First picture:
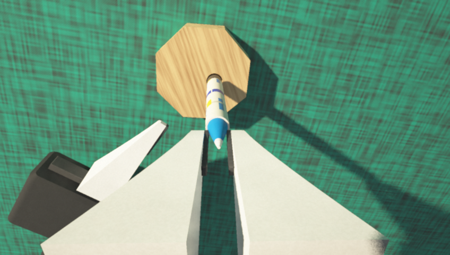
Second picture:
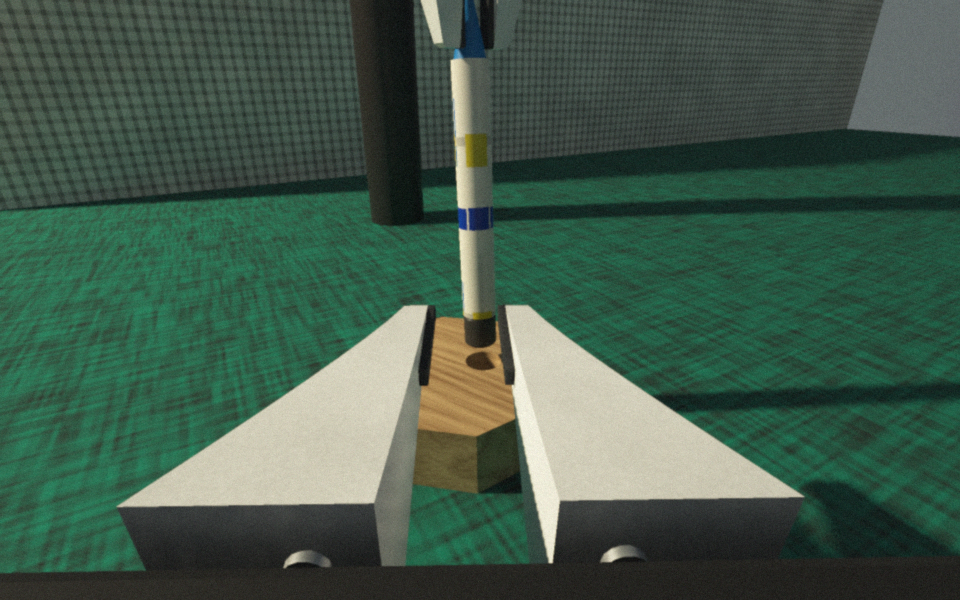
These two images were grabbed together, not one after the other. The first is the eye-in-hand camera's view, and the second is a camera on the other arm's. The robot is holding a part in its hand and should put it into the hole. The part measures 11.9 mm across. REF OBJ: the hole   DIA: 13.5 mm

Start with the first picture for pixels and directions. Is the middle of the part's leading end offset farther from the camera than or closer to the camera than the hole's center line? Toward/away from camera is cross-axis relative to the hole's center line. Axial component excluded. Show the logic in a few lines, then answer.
The first picture: leading end at [214, 81], hole at [214, 81]
The second picture: leading end at [480, 342], hole at [483, 360]
Let g be the gap along the axis, d the offset away from the first picture's camera, and s the offset to the right in the first picture
s ≈ 0.0 mm
In the first picture it looks 0.6 mm out along the axis: 0.3 g + 0.95 d = 0.6
In the second picture it looks 6.8 mm out along the axis: 0.85 g - 0.42 d + 0.3 s = 6.8
Solving: g = 7.2 mm, d = -1.6 mm
=> Closer
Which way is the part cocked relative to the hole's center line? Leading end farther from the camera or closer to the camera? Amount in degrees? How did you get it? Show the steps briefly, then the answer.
Leading end at [214, 81]
50 mm back along its center line: [215, 100]
If it were straight, that would be at [213, 105]
The difference has a component of 5.4 px closer to the camera
At about 1.45 px/mm, that's 5.4 / 1.45 = 3.7 mm
Its back end leans asin(3.7 / 50) = 4° that way, so its leading end points farther from the camera
=> 4° farther
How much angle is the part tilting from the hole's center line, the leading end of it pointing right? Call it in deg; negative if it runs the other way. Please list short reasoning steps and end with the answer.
Leading end at [214, 81]
50 mm back along its center line: [215, 100]
If it were straight, that would be at [213, 105]
The difference has a component of 1.8 px right
At about 1.55 px/mm, that's 1.8 / 1.55 = 1.2 mm
Its back end leans asin(1.2 / 50) = 1° that way, so its leading end points left
=> -1
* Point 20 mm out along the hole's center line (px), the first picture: [214, 89]
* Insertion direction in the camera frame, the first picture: [-0.03, -0.45, 0.89]
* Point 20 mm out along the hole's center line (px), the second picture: [482, 313]
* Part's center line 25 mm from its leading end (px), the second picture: [478, 278]
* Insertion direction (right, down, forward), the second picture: [0.01, 0.91, 0.41]
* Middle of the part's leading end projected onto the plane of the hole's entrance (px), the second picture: [480, 358]
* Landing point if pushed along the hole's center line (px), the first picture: [214, 79]
